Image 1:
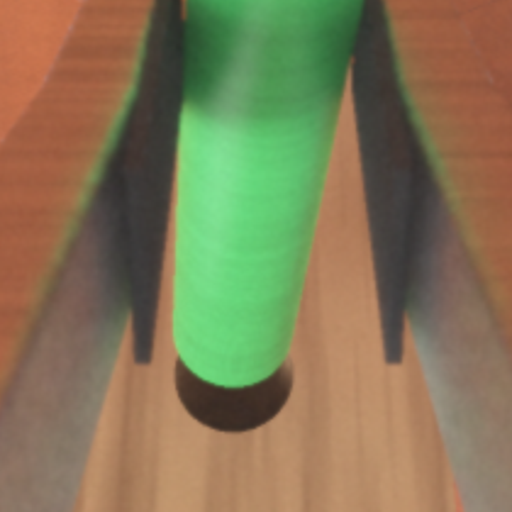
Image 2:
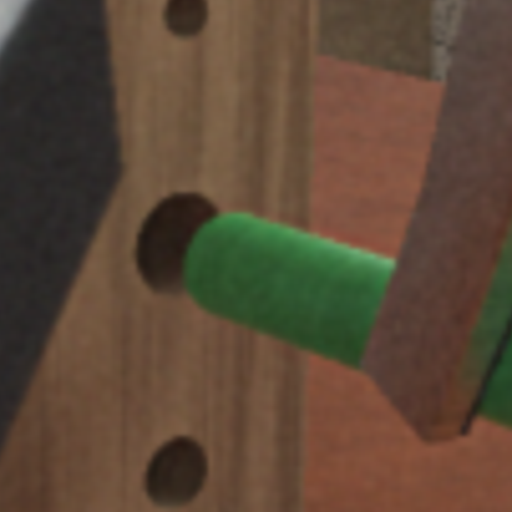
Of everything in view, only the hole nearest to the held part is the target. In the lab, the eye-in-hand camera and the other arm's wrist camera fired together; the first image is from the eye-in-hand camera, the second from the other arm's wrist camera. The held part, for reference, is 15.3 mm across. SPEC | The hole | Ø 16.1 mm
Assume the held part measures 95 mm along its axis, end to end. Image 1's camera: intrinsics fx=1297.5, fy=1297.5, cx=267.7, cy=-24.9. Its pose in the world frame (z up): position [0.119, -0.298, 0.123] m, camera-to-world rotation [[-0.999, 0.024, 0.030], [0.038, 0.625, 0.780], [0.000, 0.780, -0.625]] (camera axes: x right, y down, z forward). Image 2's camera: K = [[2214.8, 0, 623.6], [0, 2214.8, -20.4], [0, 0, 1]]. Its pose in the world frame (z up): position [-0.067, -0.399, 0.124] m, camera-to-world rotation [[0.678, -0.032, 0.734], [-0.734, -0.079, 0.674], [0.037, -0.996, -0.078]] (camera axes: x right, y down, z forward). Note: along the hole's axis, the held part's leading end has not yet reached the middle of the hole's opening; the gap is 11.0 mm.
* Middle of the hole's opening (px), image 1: (234, 372)
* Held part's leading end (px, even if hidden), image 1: (232, 333)
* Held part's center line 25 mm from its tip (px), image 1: (243, 242)
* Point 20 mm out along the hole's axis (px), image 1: (230, 309)
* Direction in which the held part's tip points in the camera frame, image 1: [-0.07, 0.63, 0.78]
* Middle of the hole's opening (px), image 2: (181, 244)
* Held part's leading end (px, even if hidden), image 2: (224, 262)
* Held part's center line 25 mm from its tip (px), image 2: (318, 295)
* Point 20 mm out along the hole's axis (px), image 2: (260, 267)
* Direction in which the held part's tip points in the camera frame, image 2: [-0.66, -0.09, 0.75]
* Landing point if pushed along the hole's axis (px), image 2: (181, 250)
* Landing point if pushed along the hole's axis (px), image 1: (234, 367)
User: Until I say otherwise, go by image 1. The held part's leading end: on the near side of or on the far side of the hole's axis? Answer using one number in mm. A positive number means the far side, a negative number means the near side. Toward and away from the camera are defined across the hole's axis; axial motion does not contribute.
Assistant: 0.8
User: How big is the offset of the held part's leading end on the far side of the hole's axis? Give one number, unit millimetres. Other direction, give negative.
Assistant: 0.8
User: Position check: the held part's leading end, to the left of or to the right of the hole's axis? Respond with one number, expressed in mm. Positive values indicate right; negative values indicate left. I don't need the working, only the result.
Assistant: 0.1
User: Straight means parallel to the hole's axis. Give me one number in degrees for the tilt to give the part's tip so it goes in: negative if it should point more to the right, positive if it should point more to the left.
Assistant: -4.1°
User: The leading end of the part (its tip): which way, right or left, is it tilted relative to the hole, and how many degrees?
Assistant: Left, 4.1°
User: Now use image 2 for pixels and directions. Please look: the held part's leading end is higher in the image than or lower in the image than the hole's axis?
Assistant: Lower
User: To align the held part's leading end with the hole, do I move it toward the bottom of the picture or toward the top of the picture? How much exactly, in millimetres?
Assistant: 0.8 mm up
